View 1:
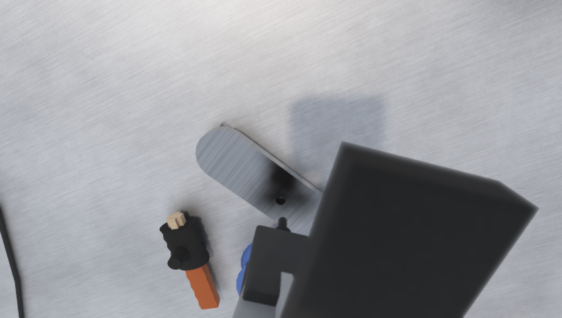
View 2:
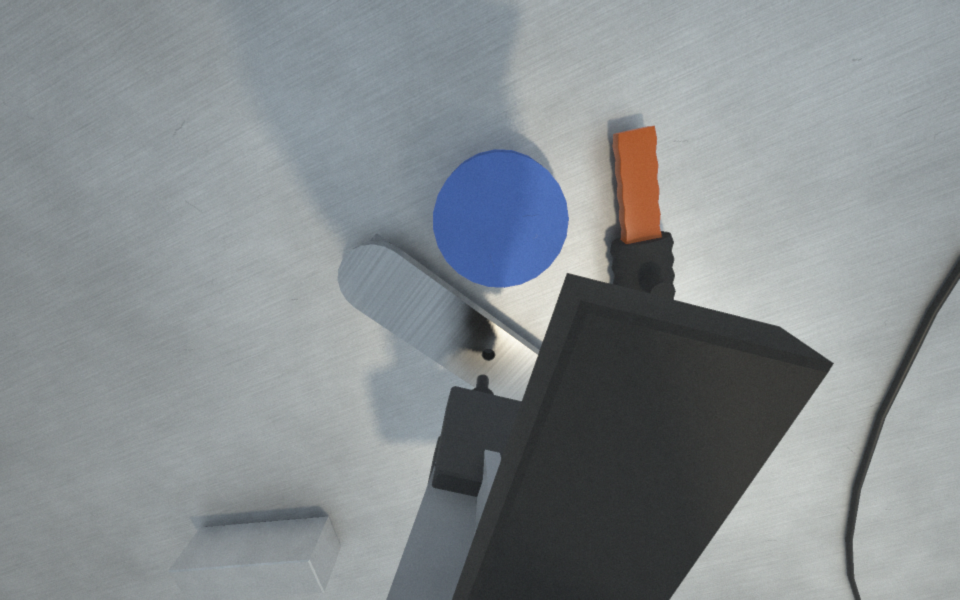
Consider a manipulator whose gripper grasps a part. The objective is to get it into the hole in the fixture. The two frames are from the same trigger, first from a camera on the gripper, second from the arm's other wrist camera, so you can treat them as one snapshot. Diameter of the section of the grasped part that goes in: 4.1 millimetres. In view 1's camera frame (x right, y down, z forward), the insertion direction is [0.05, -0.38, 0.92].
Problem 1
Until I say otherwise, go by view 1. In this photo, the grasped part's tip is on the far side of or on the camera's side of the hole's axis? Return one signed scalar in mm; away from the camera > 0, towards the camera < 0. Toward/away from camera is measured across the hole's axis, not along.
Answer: +0.3
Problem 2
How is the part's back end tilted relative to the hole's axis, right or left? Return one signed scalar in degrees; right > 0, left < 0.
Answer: +1
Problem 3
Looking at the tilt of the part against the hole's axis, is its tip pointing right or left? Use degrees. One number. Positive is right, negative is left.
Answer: -1
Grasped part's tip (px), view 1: [282, 220]
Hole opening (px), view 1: [280, 200]
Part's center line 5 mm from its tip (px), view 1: [282, 227]
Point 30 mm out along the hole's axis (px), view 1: [277, 238]
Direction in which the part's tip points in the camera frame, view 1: [0.03, -0.38, 0.92]
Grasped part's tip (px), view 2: [482, 379]
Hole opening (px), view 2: [488, 354]
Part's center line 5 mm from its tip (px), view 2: [482, 388]
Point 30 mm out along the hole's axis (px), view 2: [487, 405]
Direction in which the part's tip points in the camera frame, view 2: [0.03, -0.38, 0.92]
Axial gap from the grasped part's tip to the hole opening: 16.7 mm
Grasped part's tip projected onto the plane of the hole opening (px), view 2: [483, 353]
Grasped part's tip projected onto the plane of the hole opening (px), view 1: [284, 201]
